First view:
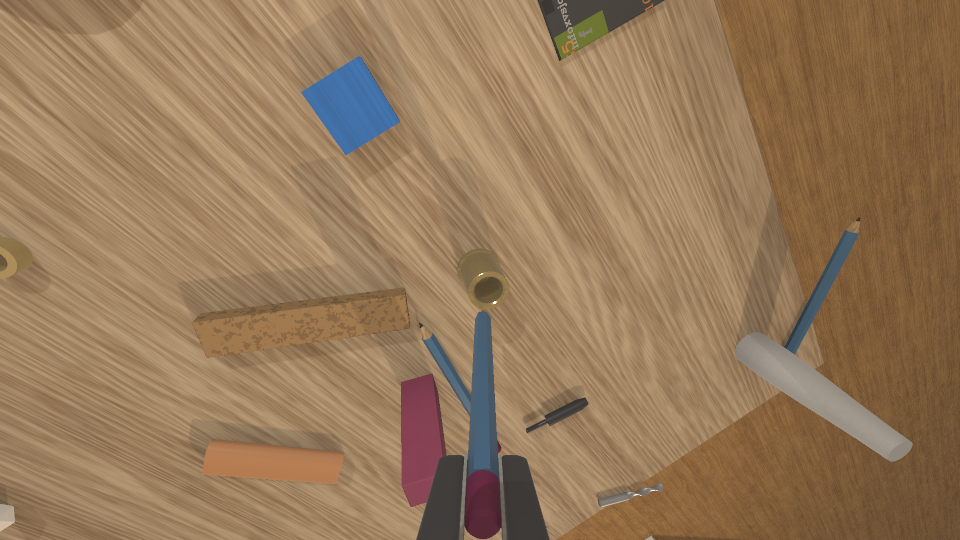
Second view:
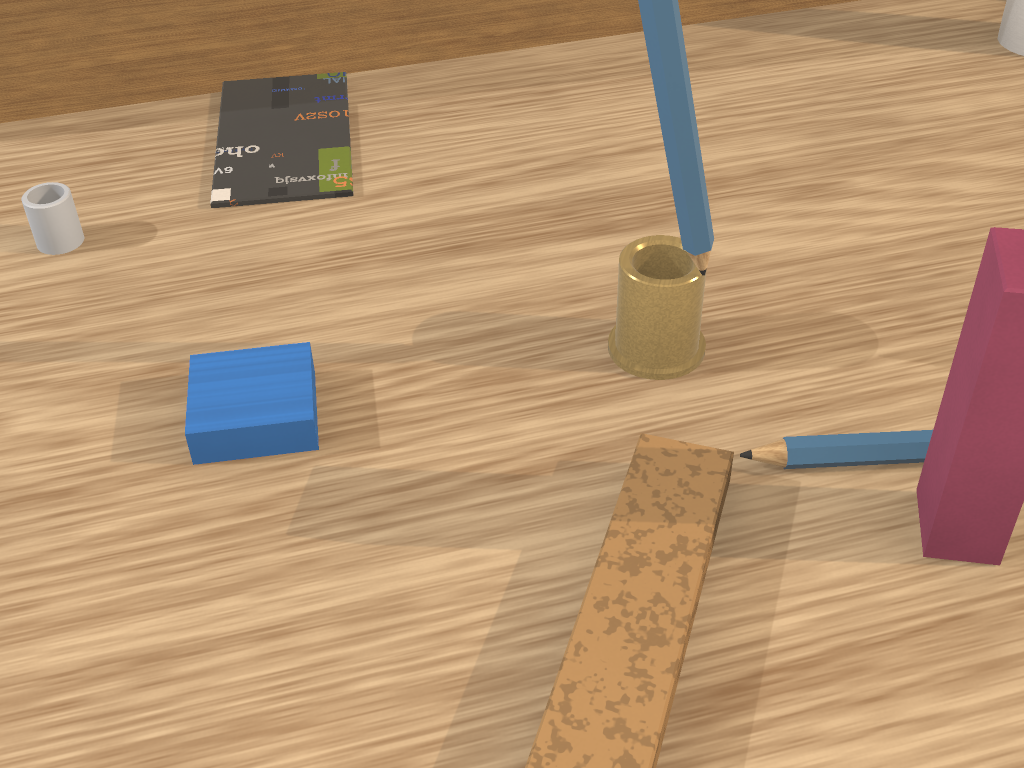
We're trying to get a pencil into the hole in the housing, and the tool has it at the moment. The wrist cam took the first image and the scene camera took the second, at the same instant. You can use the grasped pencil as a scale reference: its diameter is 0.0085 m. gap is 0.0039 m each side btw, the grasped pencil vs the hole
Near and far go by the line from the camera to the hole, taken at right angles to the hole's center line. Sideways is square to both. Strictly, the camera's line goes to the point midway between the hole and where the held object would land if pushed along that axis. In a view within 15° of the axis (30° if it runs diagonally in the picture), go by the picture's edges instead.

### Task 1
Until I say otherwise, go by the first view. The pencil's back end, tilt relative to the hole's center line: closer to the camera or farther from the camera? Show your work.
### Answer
Leading end at (482, 310)
50 mm back along its center line: (482, 352)
If it were straight, that would be at (505, 365)
The difference has a component of 19.1 px closer to the camera
At about 1.79 px/mm, that's 19.1 / 1.79 = 10.7 mm
Its back end leans asin(10.7 / 50) = 12° that way, so its leading end points farther from the camera
Final answer: closer
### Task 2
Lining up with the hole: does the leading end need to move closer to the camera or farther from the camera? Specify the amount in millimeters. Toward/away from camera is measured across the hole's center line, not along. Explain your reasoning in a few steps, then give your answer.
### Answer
The first view: leading end at (482, 310), hole at (489, 291)
The second view: leading end at (703, 274), hole at (663, 259)
Let g be the gap along the axis, d the offset away from the first view's camera, and s the offset to the right in the first view
s ≈ -7.6 mm
In the first view it looks 8.4 mm out along the axis: 0.5 g + 0.87 d + 0.03 s = 8.4
In the second view it looks -3.3 mm out along the axis: 0.81 g + 0.08 d + 0.57 s = -3.3
Solving: g = 0.3 mm, d = 9.7 mm
Final answer: closer, 9.7 mm
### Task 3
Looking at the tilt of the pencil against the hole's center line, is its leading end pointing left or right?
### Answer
right
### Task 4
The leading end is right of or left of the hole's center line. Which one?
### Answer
left
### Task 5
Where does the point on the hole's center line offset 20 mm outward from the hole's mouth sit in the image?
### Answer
(497, 308)
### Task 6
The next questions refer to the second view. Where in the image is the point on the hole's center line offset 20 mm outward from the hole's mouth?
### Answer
(667, 195)
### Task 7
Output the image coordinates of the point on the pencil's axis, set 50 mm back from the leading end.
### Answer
(678, 124)
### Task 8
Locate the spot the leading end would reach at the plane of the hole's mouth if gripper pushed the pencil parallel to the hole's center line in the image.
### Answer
(703, 275)
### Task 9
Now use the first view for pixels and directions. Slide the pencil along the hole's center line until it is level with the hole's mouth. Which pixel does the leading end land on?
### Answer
(482, 310)
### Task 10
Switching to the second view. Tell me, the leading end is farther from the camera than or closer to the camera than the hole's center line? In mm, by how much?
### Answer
closer, 5.9 mm
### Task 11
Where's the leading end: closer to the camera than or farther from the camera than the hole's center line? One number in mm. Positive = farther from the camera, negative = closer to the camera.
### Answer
-5.9
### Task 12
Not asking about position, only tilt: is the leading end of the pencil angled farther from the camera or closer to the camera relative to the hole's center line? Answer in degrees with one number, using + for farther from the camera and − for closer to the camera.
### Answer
10
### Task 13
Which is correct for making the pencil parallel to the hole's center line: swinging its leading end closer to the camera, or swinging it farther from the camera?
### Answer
closer
